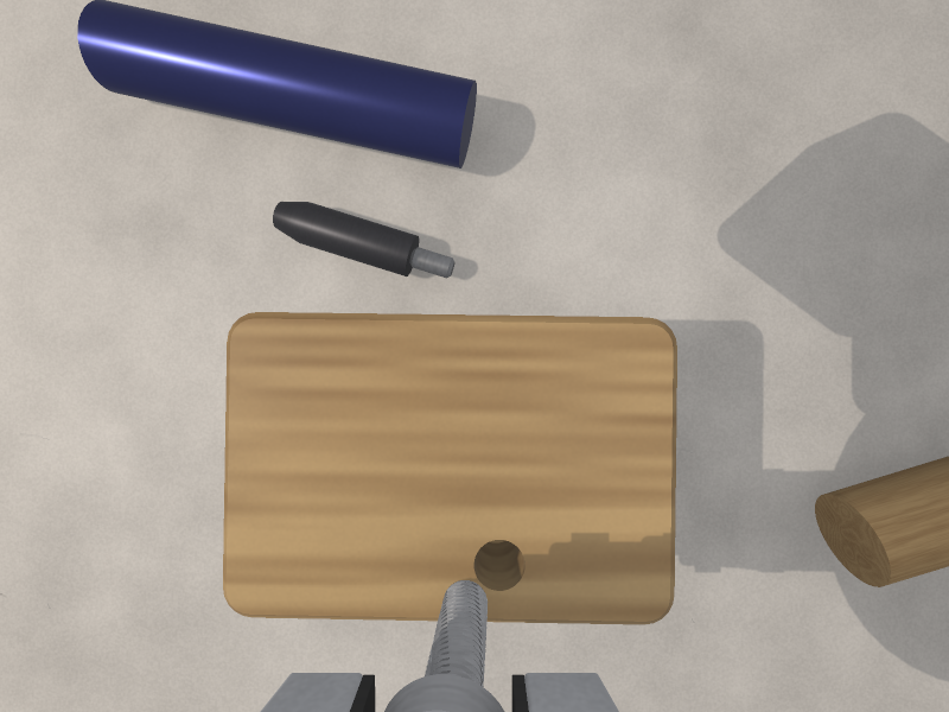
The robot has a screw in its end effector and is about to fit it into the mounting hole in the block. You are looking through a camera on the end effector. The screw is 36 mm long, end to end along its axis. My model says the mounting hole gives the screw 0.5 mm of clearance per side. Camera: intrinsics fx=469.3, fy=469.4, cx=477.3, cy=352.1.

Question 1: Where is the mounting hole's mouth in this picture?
[499, 565]

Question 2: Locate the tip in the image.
[465, 601]

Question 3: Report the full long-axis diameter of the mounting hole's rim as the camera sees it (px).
51 px

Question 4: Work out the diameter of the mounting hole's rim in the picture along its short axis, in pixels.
51 px

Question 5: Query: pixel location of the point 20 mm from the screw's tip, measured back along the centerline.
[454, 680]

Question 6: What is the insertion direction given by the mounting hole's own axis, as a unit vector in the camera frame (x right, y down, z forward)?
[0.01, 0.01, 1.00]

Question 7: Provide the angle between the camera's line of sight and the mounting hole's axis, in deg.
24 degrees

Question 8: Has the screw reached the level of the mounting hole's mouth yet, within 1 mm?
Yes

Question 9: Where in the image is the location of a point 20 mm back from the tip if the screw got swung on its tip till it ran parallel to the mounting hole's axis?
[460, 680]

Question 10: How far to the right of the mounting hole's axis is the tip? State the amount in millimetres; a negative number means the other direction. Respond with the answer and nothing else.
-6.0

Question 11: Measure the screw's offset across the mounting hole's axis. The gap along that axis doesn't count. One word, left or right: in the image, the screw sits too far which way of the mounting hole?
left

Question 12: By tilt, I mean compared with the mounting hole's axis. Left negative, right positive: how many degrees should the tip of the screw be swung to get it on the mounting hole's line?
-2°

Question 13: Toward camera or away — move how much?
6.2 mm toward the camera.

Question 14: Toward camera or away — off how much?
6.2 mm away from the camera.
